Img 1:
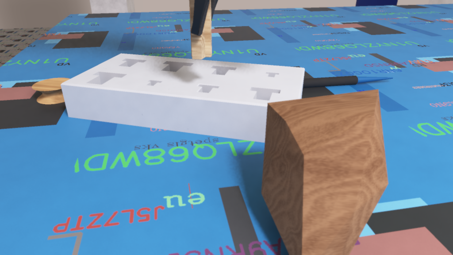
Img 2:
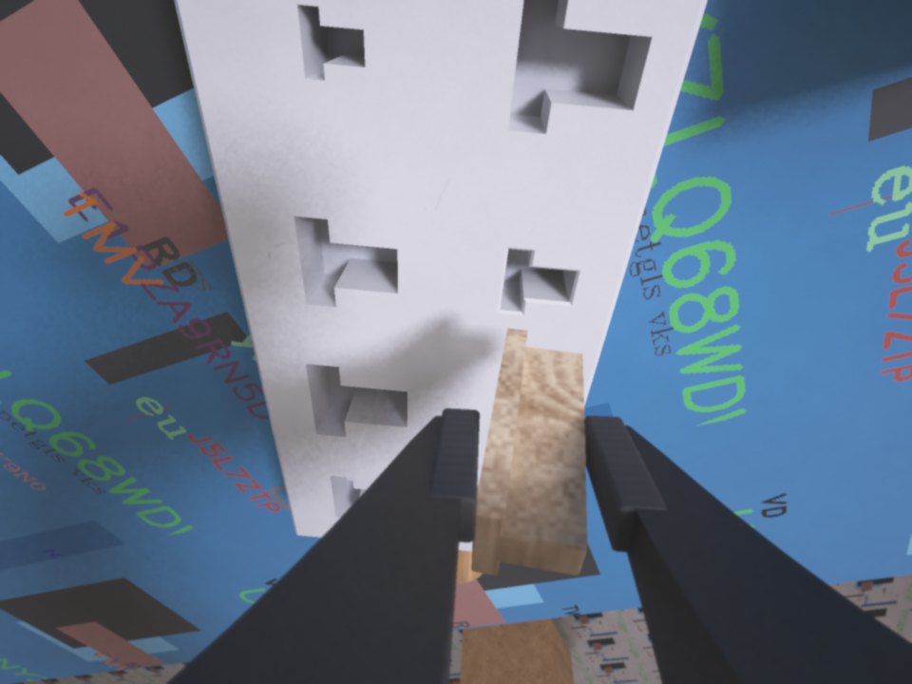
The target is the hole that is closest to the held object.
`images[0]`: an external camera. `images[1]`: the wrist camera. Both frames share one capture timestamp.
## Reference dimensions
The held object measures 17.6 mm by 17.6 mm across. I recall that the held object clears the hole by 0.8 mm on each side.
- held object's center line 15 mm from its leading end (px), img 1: [199, 40]
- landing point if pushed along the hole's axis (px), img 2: [534, 301]
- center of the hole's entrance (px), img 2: [538, 285]
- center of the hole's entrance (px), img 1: [206, 88]
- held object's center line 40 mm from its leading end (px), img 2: [530, 509]
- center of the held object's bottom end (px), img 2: [542, 361]
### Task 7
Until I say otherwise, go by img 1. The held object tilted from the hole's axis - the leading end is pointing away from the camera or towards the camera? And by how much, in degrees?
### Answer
towards, 7 degrees
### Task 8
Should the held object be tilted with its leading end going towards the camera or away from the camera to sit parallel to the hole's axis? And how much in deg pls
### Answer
away, 7 degrees
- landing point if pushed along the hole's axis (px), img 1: [200, 87]
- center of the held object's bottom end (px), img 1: [199, 57]
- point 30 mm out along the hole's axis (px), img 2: [547, 350]
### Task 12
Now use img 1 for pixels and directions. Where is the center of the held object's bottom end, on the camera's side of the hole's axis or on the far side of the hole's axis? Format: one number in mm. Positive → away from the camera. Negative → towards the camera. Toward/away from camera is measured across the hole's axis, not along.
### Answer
1.8
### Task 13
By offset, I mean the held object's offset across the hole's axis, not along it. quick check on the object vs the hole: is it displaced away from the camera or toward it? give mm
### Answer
away from the camera, 1.8 mm
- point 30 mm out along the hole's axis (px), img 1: [205, 55]
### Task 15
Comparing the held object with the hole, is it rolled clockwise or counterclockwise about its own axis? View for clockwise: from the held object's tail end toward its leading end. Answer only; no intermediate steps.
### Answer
counterclockwise
